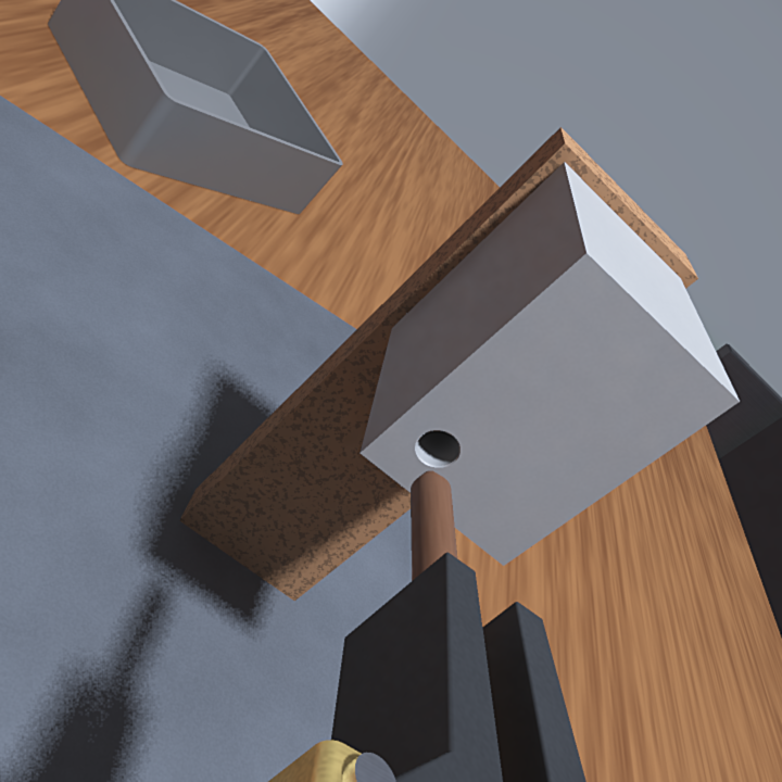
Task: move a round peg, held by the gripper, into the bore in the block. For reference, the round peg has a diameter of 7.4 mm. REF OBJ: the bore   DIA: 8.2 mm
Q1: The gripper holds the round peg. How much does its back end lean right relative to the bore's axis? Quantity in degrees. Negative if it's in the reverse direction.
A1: 6

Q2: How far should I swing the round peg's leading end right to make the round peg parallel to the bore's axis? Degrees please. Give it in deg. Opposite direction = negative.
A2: 6

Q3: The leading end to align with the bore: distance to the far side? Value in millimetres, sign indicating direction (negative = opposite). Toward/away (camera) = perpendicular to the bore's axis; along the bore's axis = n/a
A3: -2.0

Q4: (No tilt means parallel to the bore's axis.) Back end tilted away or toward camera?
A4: toward

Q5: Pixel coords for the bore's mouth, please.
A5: x=437, y=449

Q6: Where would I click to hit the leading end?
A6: x=430, y=477

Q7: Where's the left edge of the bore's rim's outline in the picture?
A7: x=416, y=446

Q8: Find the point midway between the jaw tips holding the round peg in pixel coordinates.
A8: x=442, y=629

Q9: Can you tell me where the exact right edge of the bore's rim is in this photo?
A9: x=459, y=451

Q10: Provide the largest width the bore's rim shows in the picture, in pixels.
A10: 43 px

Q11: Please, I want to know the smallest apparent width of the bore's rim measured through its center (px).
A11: 35 px

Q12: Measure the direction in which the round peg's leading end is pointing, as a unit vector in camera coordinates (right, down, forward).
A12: [0.01, -0.46, 0.89]

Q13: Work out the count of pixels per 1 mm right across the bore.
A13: 5.3

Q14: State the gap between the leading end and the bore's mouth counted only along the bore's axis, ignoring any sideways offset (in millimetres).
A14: 6.3 mm

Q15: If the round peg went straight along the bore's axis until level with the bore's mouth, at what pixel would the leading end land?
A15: x=432, y=457

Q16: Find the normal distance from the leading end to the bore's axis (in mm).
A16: 2.2 mm
